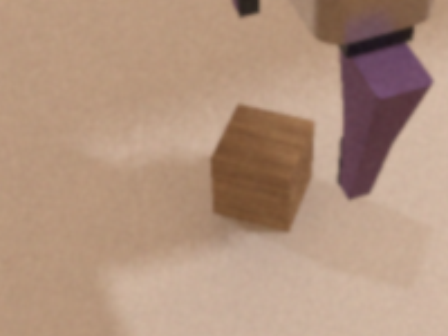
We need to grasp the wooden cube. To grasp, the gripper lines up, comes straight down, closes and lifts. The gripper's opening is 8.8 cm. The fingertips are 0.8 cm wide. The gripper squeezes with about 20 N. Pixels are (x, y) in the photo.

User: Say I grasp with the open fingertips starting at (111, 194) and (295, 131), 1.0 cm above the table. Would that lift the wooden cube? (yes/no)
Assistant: no
